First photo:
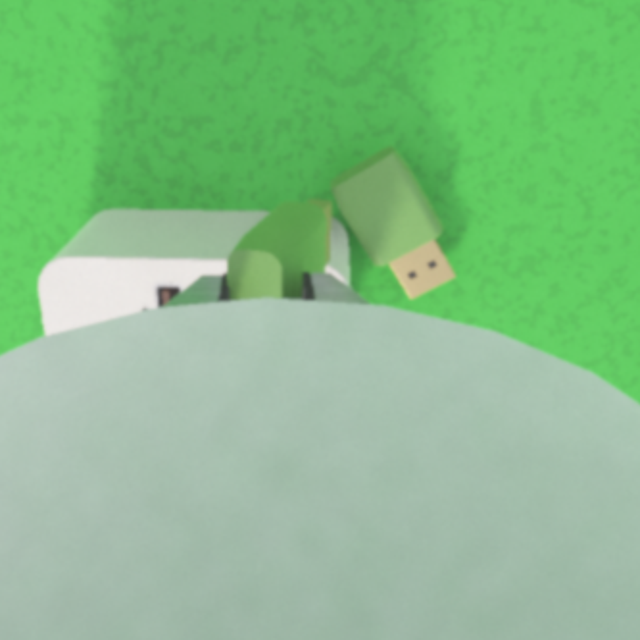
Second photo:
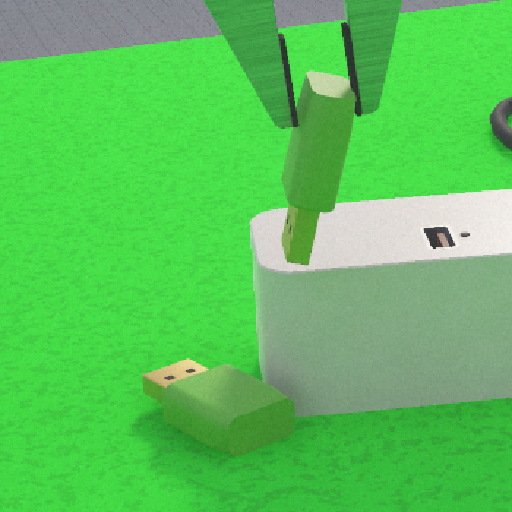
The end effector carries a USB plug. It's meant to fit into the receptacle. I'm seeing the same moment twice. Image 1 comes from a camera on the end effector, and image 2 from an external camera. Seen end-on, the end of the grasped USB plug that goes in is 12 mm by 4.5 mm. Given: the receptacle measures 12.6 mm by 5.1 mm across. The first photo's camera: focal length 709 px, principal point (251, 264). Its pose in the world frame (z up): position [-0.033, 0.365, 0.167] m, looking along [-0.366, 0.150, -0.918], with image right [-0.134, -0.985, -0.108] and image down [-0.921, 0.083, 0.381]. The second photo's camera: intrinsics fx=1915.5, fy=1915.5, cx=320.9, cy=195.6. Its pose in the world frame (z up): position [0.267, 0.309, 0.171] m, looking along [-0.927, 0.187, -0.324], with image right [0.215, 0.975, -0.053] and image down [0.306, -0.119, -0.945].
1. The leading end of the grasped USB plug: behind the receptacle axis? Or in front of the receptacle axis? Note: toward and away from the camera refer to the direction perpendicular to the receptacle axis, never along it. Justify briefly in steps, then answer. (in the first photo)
The first photo: tip at (319, 230), receptacle at (170, 312)
The second photo: tip at (294, 253), receptacle at (439, 237)
Let g be the gap along the axis, d the offset away from the first photo's camera, and s the offset to the right in the first photo
s ≈ 23.8 mm
In the first photo it looks -26.0 mm out along the axis: 0.49 g + 0.86 d - 0.14 s = -26.0
In the second photo it looks -2.1 mm out along the axis: 0.94 g + 0.34 d + 0.05 s = -2.1
Solving: g = 7.6 mm, d = -30.7 mm
=> In front
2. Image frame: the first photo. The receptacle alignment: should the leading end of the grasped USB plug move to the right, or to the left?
Left
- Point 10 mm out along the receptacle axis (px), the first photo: (159, 334)
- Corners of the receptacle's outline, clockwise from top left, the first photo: (156, 285), (180, 286), (183, 339), (160, 338)
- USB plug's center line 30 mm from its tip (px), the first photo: (265, 291)
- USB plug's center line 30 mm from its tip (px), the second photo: (326, 107)
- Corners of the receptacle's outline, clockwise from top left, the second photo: (422, 228), (446, 226), (456, 246), (431, 248)
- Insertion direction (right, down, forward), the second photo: [0.05, 0.94, 0.32]
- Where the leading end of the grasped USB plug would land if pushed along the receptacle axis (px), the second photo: (296, 289)
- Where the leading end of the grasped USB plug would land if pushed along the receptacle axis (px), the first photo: (320, 217)
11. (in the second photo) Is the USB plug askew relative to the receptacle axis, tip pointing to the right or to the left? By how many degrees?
Left, 15°
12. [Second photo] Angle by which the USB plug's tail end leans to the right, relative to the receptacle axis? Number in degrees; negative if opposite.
+15
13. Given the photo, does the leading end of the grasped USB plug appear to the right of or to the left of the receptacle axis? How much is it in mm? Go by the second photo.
Left, 29.3 mm
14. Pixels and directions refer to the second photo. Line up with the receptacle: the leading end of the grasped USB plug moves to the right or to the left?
Right
